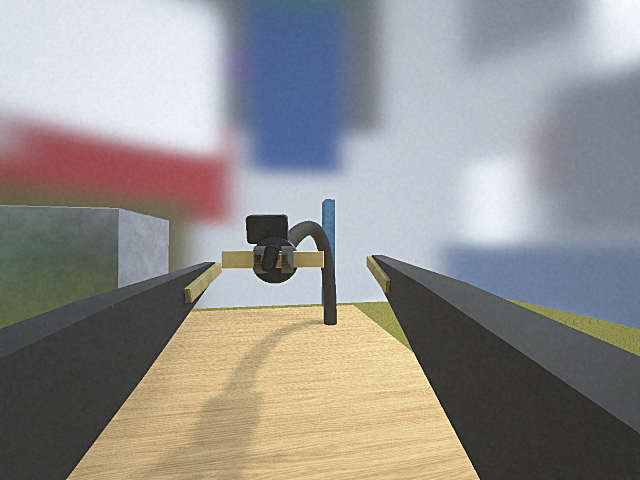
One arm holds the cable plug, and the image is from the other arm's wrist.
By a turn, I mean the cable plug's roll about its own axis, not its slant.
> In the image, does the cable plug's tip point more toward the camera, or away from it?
Toward
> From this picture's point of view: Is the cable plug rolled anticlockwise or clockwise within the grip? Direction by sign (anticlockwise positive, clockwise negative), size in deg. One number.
-12
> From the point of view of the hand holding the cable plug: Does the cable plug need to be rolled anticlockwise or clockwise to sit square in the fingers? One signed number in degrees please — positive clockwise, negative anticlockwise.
12
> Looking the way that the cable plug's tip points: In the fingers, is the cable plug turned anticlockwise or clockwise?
Anticlockwise
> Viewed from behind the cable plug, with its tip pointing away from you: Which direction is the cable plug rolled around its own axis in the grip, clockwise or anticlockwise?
Anticlockwise
